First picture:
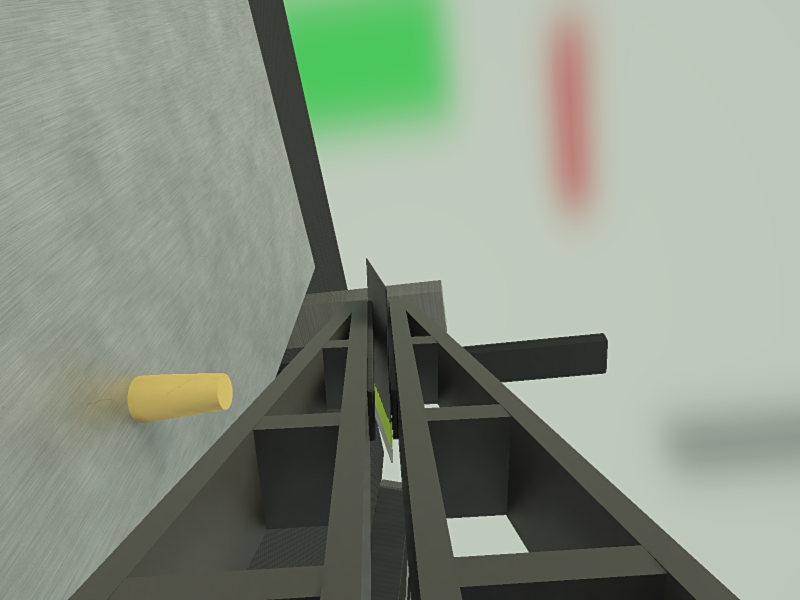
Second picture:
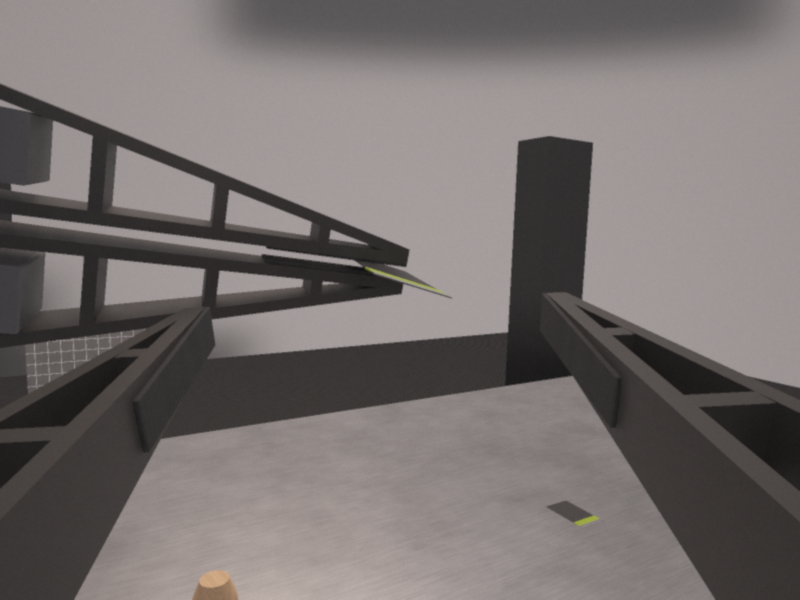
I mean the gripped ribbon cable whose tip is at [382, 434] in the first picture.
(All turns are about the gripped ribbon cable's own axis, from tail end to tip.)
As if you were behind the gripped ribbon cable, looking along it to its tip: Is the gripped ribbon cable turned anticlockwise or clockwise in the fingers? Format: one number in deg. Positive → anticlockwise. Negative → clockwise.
10
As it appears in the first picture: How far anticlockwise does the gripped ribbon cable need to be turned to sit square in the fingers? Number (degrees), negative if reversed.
-10
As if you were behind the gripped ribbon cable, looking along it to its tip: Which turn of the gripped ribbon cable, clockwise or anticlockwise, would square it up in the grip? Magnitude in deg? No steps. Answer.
Clockwise, 10 degrees
